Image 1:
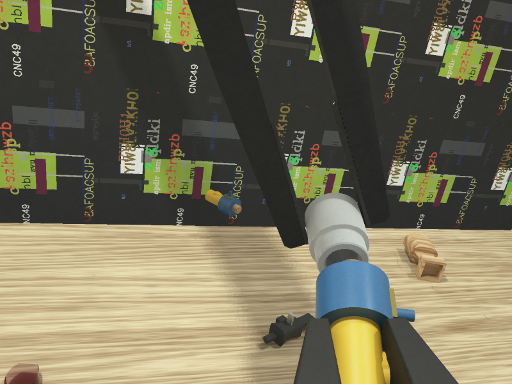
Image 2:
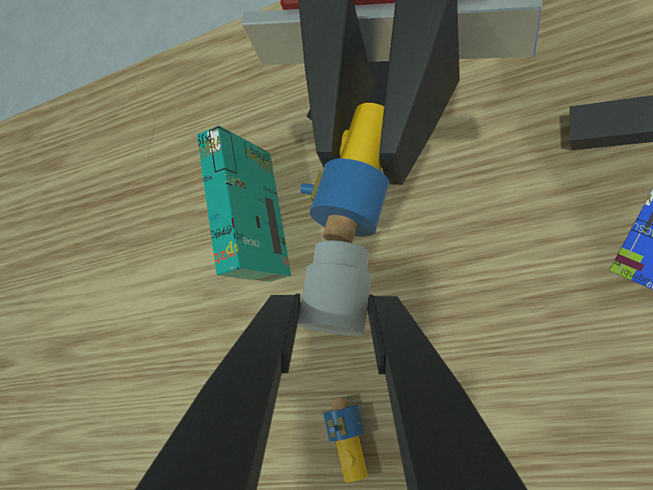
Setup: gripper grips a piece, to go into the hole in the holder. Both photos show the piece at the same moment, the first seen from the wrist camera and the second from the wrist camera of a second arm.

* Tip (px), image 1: x=351, y=268
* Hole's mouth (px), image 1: x=343, y=263
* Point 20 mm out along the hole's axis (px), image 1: x=354, y=314
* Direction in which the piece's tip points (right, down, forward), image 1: [0.12, -0.64, 0.76]
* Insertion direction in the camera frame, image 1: [0.00, -0.57, 0.82]
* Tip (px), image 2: x=336, y=240
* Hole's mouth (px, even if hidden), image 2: x=342, y=248
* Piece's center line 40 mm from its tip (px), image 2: x=371, y=126
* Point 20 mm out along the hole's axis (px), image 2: x=351, y=185
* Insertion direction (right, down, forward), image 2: [-0.15, 0.95, -0.26]
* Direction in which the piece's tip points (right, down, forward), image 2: [-0.28, 0.91, -0.31]
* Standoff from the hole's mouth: 2.4 mm
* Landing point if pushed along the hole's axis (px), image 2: x=335, y=248
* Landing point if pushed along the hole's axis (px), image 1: x=349, y=263
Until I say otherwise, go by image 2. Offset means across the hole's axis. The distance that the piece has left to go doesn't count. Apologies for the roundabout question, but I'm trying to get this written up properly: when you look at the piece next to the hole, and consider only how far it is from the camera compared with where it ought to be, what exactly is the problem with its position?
It's too far from the camera
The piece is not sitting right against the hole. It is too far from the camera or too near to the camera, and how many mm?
Too far from the camera, by 0.7 mm.
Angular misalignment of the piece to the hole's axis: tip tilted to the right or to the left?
Left
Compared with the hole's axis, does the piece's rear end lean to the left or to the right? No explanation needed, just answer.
Right
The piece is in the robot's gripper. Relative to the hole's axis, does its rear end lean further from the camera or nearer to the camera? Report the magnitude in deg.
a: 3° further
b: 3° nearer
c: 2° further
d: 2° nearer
a
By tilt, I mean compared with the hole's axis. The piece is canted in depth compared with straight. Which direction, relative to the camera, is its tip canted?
Toward the camera
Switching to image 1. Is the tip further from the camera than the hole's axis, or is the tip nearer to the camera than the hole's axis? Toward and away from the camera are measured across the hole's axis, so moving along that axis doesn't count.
Further
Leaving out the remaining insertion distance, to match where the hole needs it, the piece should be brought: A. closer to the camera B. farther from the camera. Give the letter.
A
